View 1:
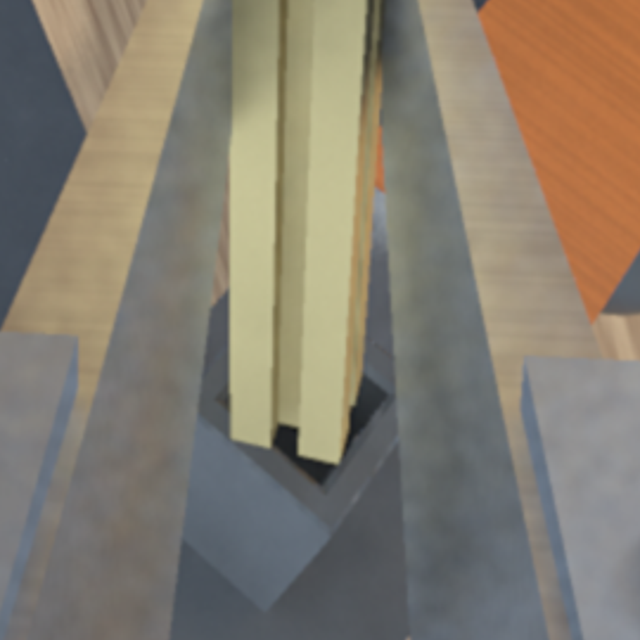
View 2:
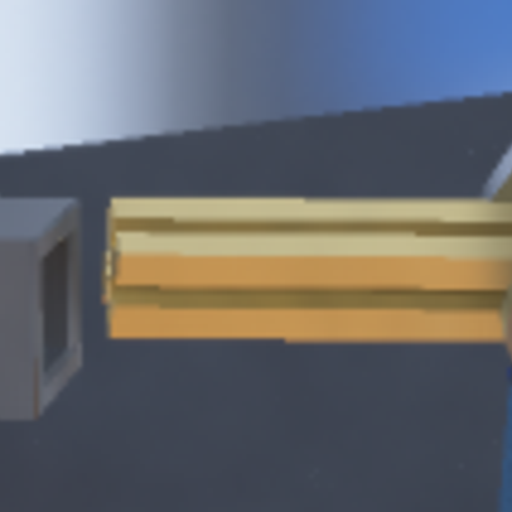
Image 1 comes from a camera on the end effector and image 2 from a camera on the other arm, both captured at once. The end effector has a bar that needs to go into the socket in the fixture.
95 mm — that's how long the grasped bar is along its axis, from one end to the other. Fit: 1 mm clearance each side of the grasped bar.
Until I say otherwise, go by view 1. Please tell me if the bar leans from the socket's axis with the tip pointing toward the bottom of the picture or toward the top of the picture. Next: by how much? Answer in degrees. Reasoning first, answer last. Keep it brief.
Tip at [297, 405]
30 mm back along its center line: [305, 171]
If it were straight, that would be at [400, 257]
The difference has a component of 86.8 px toward the top of the picture
At about 11.33 px/mm, that's 86.8 / 11.33 = 7.7 mm
Its tail end leans asin(7.7 / 30) = 15° that way, so its tip points toward the bottom of the picture
Final answer: down, 15°
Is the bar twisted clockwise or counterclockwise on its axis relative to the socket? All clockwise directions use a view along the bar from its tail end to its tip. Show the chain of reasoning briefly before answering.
Across its tip, its midline runs from [245, 393] to [350, 417]
Matched to the socket, that would run from [253, 379] to [343, 432]
So it's rolled about 20° counterclockwise
Final answer: counterclockwise
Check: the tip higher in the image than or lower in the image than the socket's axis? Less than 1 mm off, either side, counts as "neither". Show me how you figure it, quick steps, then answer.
Tip at [297, 405], socket at [309, 395]
Gap along the axis ≈ 5.3 mm
Pushed straight in, it lands at [282, 426]
Its miss has a component of 34.7 px toward the bottom of the picture
Scale that way ≈ 10.35 px/mm
Offset = 34.7 / 10.35 = 3.4 mm
Final answer: lower
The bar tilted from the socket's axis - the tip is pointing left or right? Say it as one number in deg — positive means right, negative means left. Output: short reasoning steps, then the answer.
Tip at [297, 405]
30 mm back along its center line: [305, 171]
If it were straight, that would be at [400, 257]
The difference has a component of 84.6 px left
At about 12.1 px/mm, that's 84.6 / 12.1 = 7.0 mm
Its tail end leans asin(7.0 / 30) = 13° that way, so its tip points right
Final answer: 13
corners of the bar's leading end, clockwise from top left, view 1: [258, 350], [361, 373], [339, 464], [230, 438]
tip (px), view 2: [110, 267]
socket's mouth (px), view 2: [59, 307]
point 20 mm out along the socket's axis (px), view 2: [256, 315]
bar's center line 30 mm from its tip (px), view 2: [408, 270]
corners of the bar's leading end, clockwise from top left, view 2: [111, 197], [120, 254], [109, 337], [101, 280]
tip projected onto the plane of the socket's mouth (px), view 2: [59, 265]
